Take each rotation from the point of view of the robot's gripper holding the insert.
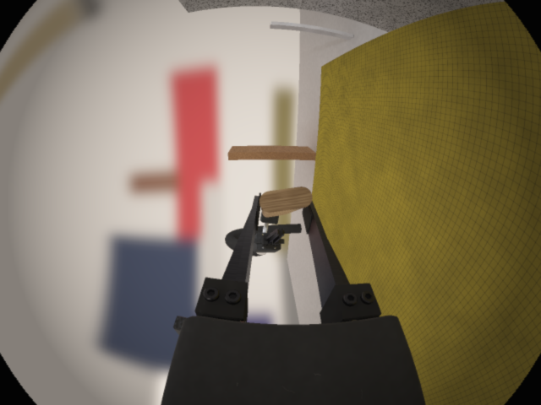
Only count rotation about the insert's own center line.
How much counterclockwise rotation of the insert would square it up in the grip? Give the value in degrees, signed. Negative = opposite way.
-12.7
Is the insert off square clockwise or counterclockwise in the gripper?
Counterclockwise
